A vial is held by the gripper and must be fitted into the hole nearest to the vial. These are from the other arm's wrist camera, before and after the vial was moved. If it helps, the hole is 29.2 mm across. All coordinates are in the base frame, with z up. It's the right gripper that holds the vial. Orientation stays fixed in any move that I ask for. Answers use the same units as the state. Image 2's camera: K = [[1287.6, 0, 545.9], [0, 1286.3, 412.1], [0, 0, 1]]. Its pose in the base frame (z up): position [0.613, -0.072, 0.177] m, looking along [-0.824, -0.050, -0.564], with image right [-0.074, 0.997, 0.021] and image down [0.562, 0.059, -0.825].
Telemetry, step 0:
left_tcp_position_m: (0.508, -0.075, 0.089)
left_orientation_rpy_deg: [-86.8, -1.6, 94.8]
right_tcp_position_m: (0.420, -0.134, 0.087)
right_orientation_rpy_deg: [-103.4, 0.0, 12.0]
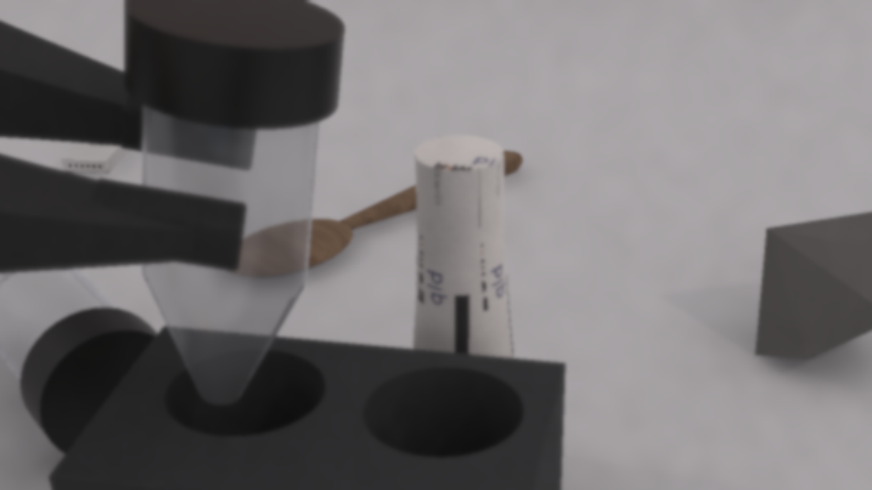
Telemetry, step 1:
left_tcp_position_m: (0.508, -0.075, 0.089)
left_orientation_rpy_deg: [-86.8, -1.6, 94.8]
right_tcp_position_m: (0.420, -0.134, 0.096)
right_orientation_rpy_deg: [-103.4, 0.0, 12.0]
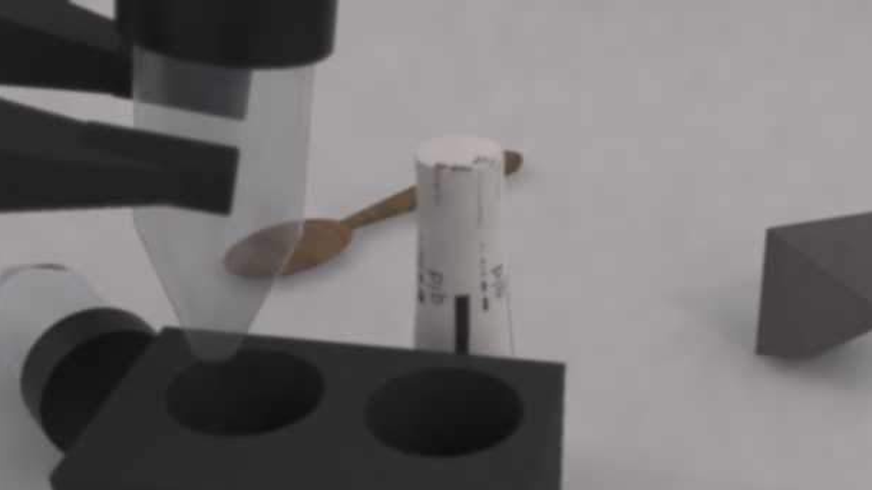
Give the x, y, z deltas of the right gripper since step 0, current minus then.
(0.000, 0.000, 0.009)
